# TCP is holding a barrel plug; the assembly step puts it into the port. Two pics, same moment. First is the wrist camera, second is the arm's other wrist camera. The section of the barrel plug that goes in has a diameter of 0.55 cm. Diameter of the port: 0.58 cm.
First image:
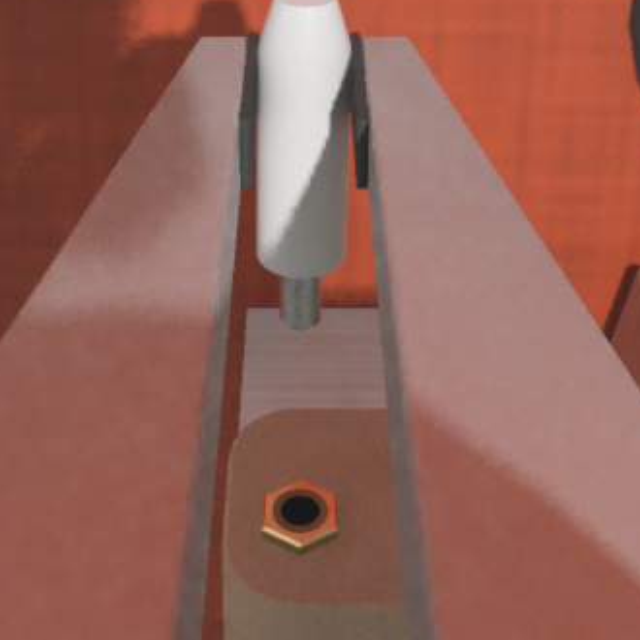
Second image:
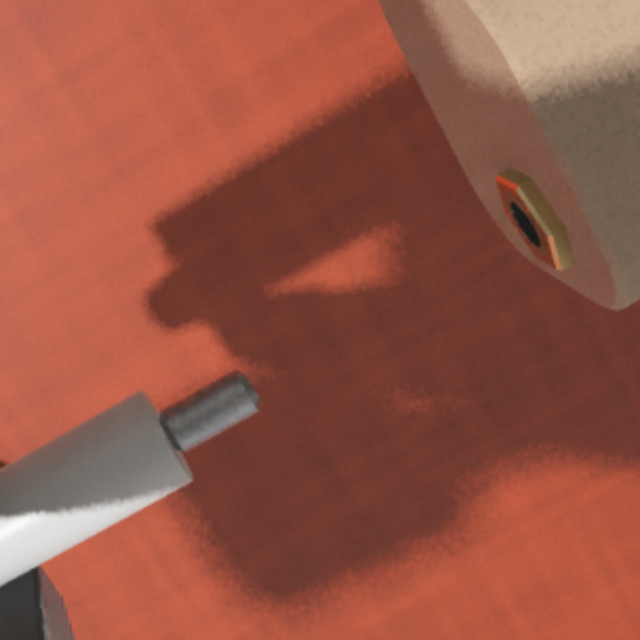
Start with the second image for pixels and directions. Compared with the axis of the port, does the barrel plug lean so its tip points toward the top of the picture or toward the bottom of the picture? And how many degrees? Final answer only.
down, 0.7°

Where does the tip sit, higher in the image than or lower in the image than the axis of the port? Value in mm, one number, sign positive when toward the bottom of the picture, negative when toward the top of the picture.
0.7

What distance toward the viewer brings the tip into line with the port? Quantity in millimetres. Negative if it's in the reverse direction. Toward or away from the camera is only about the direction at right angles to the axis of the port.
-1.5

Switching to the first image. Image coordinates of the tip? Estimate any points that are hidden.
(300, 321)

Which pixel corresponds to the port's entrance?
(300, 510)

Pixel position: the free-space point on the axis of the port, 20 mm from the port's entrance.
(300, 398)

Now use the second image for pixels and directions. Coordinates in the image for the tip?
(252, 387)

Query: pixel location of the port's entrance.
(525, 224)

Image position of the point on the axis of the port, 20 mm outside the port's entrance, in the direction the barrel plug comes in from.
(361, 317)

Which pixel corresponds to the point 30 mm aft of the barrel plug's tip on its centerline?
(24, 514)

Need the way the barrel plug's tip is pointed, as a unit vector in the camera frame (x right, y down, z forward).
[0.85, -0.50, -0.18]

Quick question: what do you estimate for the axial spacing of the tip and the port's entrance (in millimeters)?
34.2 mm

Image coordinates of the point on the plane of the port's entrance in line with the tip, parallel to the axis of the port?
(531, 227)

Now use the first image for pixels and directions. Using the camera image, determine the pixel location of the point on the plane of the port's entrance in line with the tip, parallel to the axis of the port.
(299, 519)

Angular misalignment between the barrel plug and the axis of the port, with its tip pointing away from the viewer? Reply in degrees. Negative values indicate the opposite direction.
-0.4

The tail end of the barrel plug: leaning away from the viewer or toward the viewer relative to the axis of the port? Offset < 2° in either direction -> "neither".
neither

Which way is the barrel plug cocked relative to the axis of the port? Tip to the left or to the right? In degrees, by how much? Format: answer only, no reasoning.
left, 0.6°
